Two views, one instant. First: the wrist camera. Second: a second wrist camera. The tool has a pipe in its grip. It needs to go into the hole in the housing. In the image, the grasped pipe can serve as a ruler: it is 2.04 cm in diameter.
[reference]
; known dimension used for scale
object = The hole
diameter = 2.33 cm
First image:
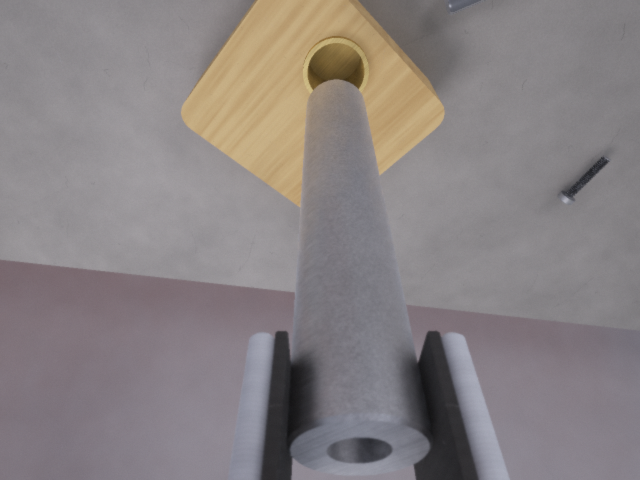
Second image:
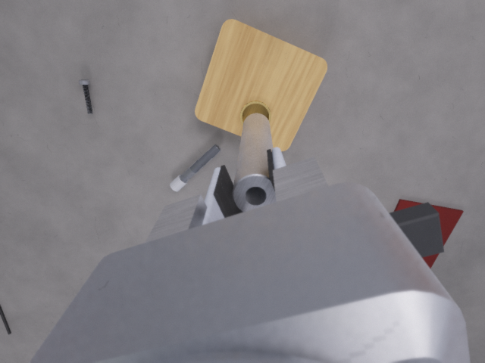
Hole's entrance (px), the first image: x=335, y=73
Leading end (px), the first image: x=335, y=109
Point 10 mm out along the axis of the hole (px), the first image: x=336, y=82
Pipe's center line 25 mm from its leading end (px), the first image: x=338, y=144
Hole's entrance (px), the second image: x=255, y=117
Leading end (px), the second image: x=256, y=126
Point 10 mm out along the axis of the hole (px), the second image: x=255, y=120
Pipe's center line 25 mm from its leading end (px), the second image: x=256, y=136
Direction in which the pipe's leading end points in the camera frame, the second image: [0.04, -0.43, 0.90]
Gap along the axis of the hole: 33.3 mm
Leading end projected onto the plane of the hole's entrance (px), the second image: x=256, y=116
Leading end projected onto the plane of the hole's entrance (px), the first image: x=333, y=74
